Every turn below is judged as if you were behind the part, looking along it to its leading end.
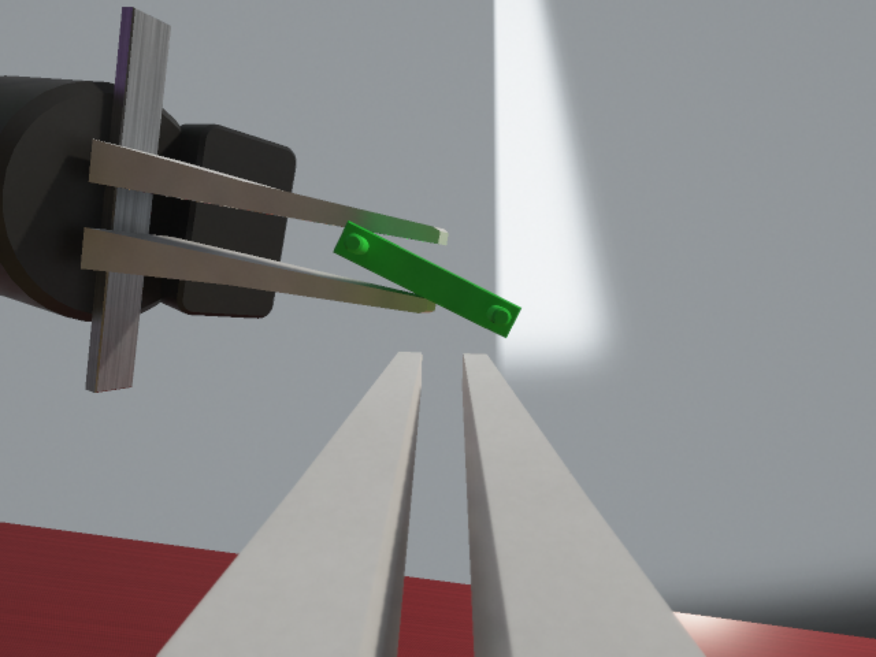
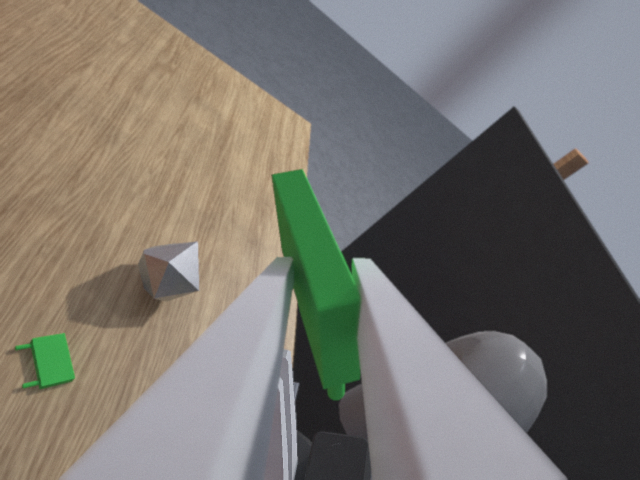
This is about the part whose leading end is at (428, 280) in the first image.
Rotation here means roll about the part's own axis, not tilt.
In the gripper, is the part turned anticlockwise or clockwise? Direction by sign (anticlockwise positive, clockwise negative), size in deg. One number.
+17
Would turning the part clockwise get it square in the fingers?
yes
